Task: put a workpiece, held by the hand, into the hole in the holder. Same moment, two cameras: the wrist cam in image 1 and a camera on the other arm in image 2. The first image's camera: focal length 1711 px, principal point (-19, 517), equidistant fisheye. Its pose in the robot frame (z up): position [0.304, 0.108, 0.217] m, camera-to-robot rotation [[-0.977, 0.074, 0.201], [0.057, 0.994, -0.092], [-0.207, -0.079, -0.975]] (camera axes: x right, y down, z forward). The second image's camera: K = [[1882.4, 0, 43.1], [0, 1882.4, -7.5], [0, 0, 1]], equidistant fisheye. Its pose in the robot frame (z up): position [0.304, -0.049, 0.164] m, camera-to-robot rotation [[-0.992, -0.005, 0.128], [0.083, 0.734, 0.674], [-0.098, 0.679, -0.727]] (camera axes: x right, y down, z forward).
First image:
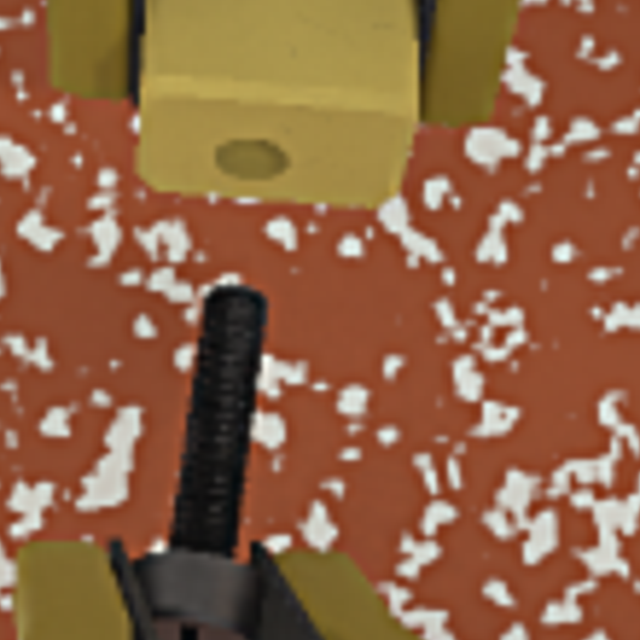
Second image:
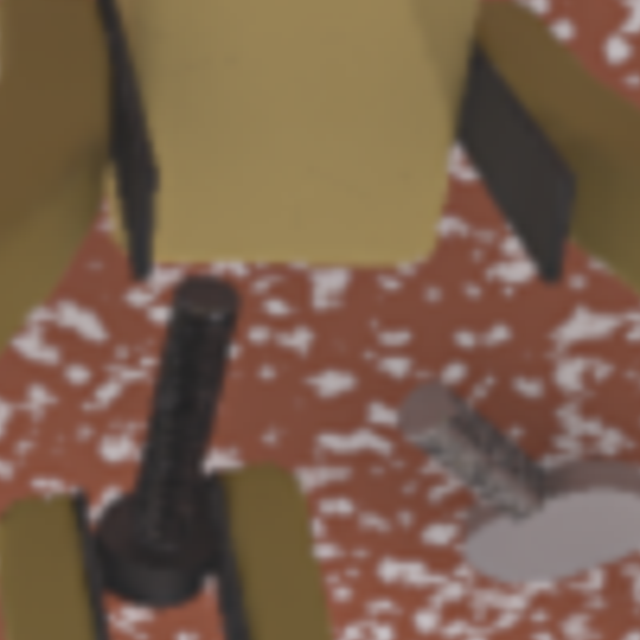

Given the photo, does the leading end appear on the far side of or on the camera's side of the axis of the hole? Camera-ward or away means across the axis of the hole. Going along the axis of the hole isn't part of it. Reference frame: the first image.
far side

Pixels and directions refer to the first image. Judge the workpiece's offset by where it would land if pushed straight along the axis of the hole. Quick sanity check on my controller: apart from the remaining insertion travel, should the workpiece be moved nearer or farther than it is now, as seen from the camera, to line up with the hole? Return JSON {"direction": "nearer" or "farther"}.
{"direction": "nearer"}
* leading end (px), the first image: (237, 298)
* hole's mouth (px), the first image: (251, 159)
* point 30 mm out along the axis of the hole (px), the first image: (237, 460)
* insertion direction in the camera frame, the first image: [0.11, -0.92, 0.37]
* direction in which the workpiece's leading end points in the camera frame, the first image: [0.18, -0.92, 0.35]
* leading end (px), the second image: (208, 292)
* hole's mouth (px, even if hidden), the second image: (235, 201)
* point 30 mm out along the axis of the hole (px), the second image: (199, 493)
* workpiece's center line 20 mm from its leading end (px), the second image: (170, 473)
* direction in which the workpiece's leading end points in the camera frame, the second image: [0.12, -0.90, -0.43]
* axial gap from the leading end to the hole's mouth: 11.9 mm
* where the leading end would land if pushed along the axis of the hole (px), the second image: (222, 169)
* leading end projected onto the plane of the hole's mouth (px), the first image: (241, 188)
